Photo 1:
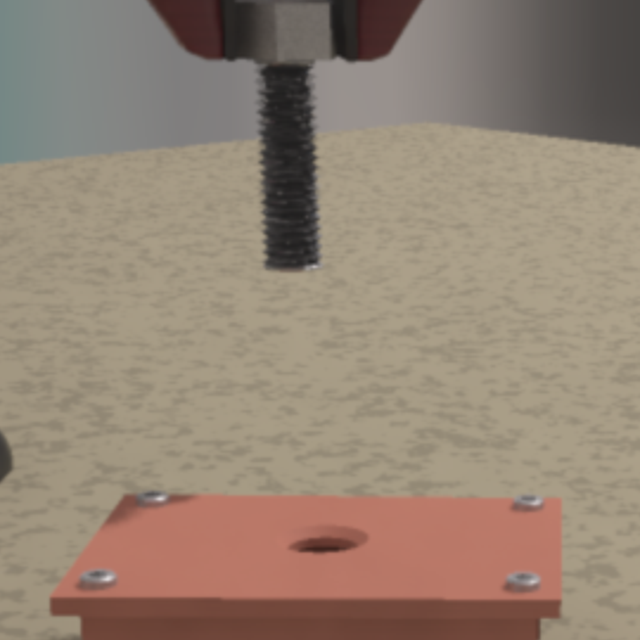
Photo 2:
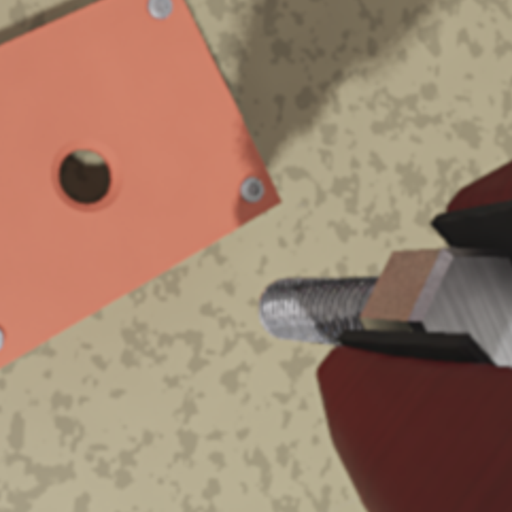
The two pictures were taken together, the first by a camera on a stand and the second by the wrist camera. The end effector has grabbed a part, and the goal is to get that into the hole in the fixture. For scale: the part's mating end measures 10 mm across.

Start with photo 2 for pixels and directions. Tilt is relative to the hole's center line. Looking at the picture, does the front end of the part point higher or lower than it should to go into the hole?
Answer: higher
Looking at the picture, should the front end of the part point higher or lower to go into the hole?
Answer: lower
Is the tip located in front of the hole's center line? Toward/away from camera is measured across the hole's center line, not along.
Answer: no
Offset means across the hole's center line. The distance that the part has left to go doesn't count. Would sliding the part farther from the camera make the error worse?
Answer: Yes
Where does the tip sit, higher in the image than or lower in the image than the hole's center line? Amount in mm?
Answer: 29.9 mm lower
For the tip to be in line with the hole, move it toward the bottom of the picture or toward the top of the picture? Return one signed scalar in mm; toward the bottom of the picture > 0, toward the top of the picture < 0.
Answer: -29.9
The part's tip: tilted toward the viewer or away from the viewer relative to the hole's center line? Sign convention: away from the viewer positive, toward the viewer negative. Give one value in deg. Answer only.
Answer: -2
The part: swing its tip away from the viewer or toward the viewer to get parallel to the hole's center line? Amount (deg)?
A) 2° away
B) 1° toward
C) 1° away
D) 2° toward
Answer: A
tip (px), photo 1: [293, 268]
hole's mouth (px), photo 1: [322, 538]
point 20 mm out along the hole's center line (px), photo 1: [319, 413]
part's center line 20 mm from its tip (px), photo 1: [288, 145]
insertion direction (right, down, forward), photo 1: [-0.04, 0.96, 0.29]
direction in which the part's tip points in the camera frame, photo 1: [-0.02, 0.97, 0.26]
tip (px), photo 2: [284, 308]
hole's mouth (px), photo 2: [87, 175]
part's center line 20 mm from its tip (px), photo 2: [357, 312]
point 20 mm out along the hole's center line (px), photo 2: [116, 157]
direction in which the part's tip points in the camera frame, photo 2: [-0.39, -0.04, 0.92]
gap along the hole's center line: 36.0 mm
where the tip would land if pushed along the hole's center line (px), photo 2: [200, 307]
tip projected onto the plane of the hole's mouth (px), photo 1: [299, 478]
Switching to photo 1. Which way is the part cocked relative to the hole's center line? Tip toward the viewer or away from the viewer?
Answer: toward
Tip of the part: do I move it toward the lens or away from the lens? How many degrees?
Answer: Away from the lens, 2°
